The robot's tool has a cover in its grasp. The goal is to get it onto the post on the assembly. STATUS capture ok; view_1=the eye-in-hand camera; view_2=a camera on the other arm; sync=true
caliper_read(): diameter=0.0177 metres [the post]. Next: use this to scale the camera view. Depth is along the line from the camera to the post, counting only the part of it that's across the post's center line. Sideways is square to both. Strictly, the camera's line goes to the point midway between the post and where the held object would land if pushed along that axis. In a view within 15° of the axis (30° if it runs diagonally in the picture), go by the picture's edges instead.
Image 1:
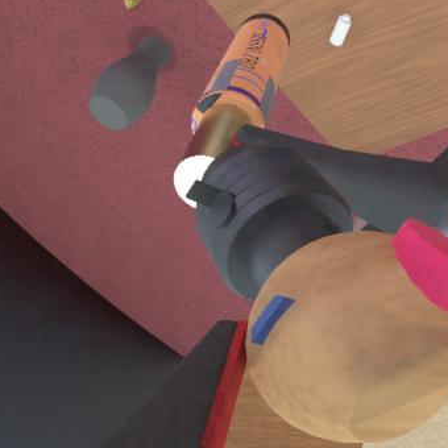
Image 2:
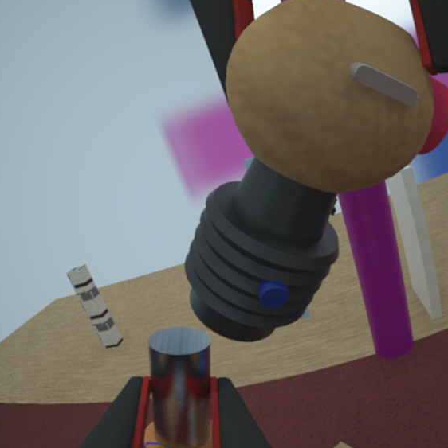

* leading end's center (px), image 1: (245, 185)
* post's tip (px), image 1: (205, 184)
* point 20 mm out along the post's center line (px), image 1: (189, 225)
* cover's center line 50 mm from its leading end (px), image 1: (340, 313)
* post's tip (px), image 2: (179, 339)
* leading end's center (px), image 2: (234, 306)
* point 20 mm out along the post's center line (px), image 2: (177, 272)
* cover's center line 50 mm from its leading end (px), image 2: (316, 125)
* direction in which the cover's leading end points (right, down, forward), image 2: [-0.29, 0.84, 0.45]
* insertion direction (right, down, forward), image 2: [0.00, 1.00, 0.09]
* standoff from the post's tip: 12.3 mm
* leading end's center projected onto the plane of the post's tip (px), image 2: (233, 348)
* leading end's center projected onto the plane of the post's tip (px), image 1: (251, 161)
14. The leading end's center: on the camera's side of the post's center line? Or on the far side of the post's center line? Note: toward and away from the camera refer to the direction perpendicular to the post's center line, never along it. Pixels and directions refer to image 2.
camera's side
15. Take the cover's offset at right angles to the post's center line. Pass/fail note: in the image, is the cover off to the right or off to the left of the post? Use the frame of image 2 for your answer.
Off to the right
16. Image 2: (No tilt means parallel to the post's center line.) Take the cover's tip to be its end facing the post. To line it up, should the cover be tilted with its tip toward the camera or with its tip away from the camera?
Tilt it 23° with its tip toward the camera.
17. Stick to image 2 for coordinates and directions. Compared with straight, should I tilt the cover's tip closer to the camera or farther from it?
Closer to the camera.
